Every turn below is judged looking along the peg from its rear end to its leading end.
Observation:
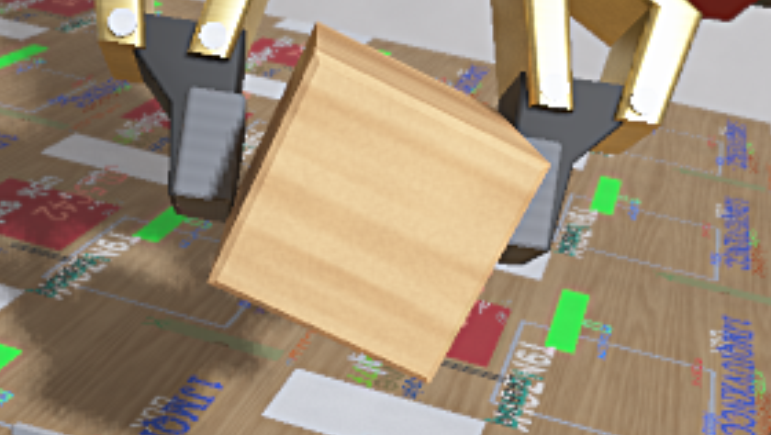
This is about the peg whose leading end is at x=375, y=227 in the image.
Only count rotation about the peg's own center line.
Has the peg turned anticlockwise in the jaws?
Yes

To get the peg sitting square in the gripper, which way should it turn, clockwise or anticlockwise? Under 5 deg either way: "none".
Clockwise

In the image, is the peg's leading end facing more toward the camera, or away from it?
Toward
